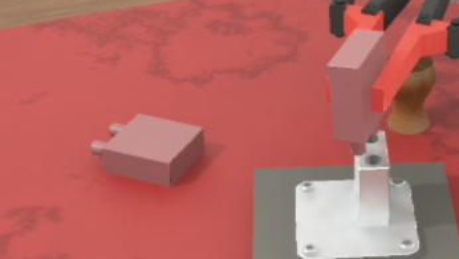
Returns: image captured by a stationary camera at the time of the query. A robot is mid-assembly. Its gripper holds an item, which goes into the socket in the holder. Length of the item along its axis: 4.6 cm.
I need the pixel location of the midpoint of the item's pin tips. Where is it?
(365, 142)

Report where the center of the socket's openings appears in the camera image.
(371, 149)

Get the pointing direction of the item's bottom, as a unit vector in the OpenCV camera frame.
[0.02, 0.86, 0.51]

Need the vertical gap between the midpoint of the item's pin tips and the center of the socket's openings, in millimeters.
6.6 mm

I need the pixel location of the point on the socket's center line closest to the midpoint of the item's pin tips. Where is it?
(371, 136)

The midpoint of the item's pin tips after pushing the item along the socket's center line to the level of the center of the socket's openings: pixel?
(365, 155)

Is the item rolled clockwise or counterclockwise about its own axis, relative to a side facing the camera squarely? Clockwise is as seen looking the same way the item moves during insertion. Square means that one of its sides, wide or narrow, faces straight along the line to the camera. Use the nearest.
Clockwise

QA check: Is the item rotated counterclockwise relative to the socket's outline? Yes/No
No

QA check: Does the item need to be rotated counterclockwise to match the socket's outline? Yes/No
Yes

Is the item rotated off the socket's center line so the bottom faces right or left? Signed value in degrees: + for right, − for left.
5

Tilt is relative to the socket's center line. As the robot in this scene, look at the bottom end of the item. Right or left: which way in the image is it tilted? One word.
right

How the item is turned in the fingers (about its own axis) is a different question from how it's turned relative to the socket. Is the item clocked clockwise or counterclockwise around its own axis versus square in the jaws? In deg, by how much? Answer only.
0°

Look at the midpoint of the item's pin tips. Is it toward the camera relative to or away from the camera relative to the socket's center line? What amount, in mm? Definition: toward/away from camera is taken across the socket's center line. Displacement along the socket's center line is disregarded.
Toward, 4.9 mm

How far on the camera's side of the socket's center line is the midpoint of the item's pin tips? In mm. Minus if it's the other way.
4.9

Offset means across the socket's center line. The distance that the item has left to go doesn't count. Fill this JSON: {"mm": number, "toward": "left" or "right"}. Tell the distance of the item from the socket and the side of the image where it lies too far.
{"mm": 3.0, "toward": "left"}

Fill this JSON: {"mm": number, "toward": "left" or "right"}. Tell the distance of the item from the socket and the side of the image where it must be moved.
{"mm": 3.0, "toward": "right"}

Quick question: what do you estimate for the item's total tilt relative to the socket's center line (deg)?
5°
